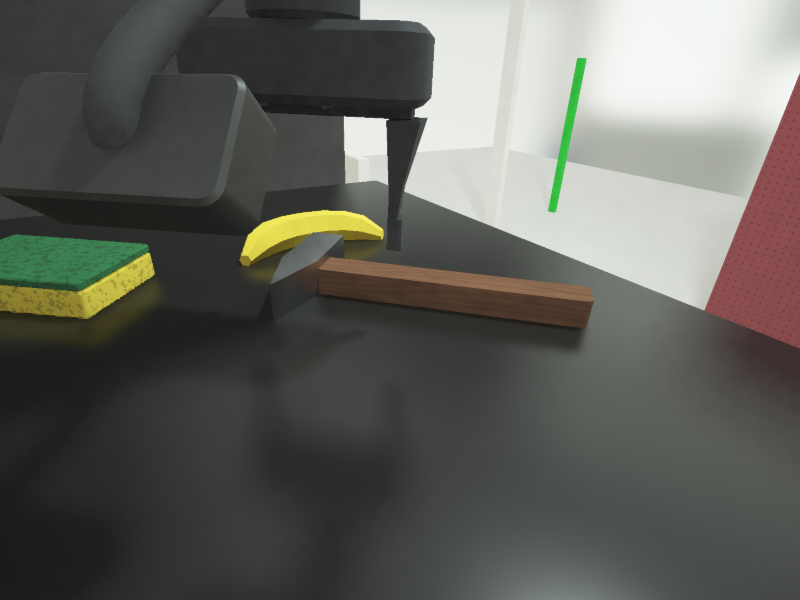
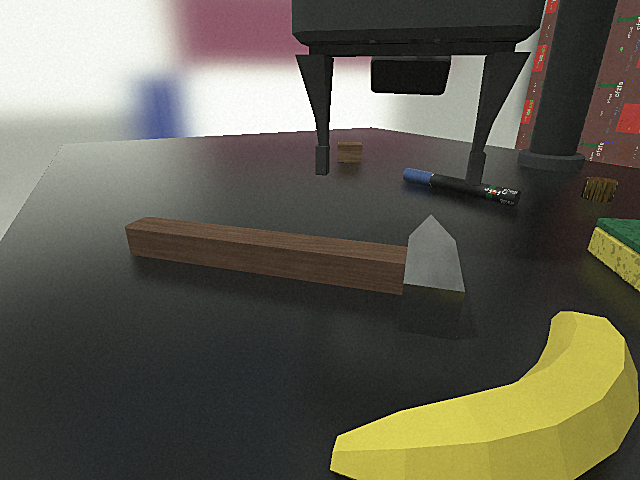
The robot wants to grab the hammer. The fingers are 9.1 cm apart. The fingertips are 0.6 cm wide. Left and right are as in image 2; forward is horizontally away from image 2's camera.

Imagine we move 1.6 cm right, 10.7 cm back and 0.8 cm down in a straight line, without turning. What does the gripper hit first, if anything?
Nothing
